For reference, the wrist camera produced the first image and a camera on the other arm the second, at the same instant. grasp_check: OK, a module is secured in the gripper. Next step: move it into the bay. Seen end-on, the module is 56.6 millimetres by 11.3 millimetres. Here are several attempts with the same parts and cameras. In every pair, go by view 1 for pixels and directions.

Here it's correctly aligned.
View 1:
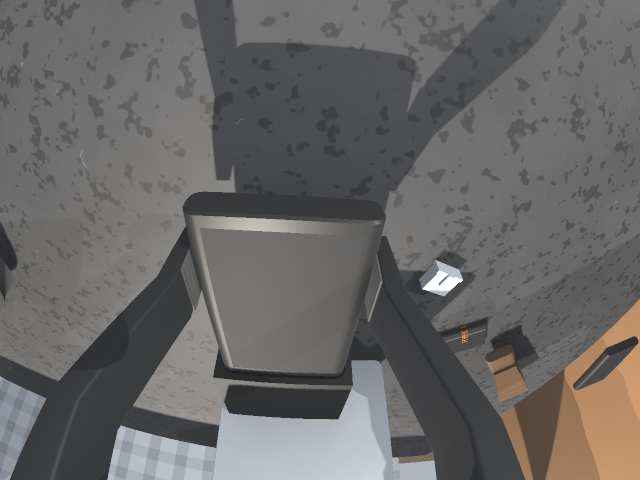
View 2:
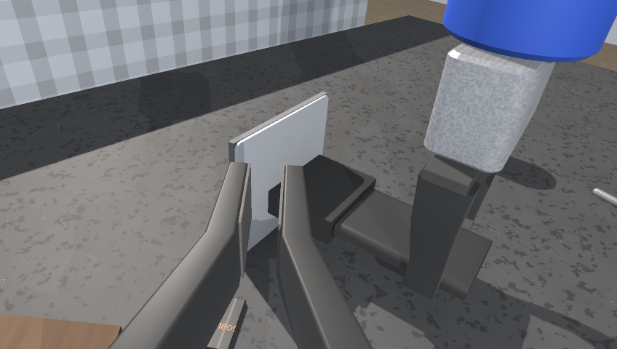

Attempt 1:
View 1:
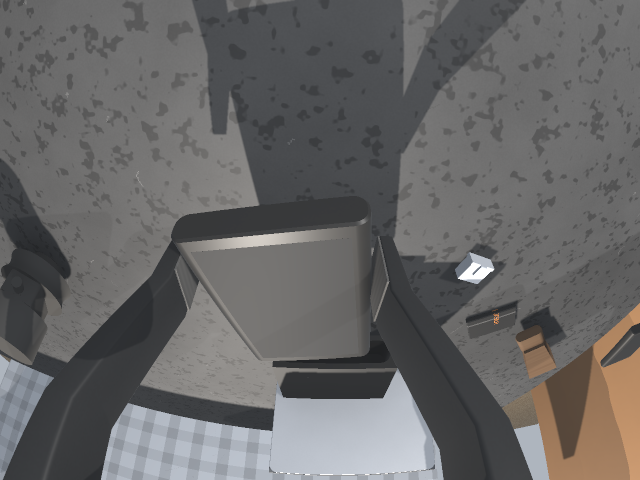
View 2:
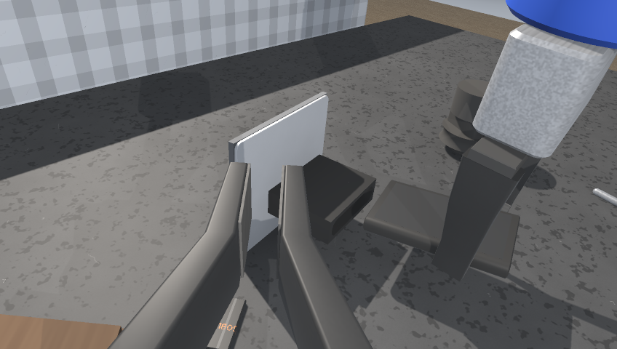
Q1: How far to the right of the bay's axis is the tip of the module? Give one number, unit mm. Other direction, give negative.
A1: -12.1
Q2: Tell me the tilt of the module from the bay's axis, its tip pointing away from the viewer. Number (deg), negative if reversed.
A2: 4
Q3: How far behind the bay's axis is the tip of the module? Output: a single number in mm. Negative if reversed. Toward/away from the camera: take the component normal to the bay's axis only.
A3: -4.6
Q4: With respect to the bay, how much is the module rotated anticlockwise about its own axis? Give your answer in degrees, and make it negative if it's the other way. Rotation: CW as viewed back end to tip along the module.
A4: 2
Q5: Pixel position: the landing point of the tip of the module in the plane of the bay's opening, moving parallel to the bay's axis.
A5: [312, 360]

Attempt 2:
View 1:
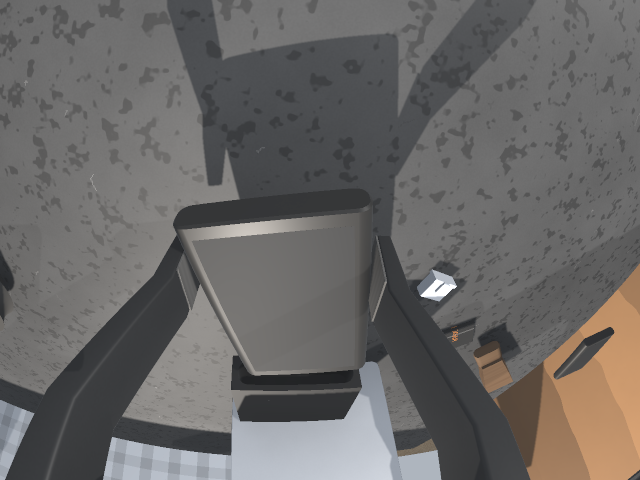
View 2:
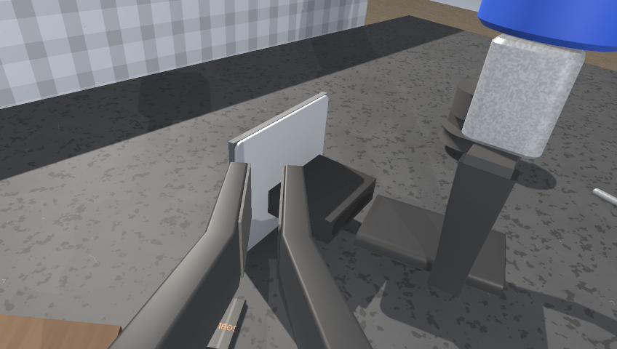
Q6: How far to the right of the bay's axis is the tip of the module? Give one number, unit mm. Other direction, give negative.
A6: 3.6
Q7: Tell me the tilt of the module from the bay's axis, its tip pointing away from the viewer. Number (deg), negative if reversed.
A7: 2
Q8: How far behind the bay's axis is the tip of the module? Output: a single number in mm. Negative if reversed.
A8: -0.3
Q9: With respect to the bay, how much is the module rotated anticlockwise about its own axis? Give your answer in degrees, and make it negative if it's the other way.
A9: -3
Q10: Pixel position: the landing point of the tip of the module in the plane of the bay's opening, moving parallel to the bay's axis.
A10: [303, 374]

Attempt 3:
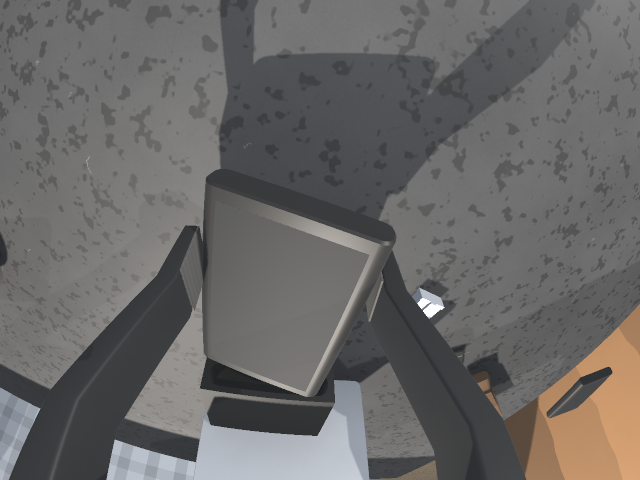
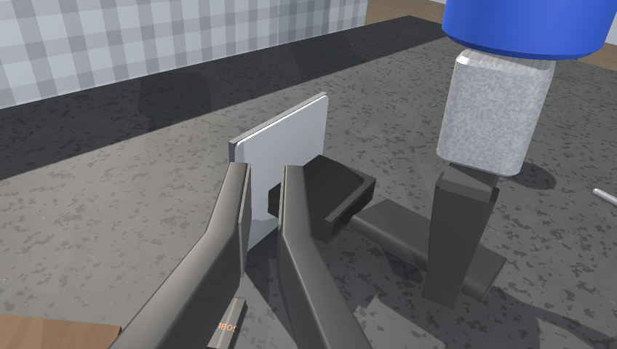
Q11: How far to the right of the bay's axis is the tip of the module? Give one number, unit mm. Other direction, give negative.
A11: -4.4
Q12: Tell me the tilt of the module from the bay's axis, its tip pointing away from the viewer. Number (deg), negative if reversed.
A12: 0
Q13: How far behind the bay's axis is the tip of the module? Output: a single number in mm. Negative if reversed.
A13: -0.2
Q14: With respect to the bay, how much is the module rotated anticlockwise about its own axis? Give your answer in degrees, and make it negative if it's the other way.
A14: -15
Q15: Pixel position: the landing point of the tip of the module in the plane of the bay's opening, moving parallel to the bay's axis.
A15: [259, 379]
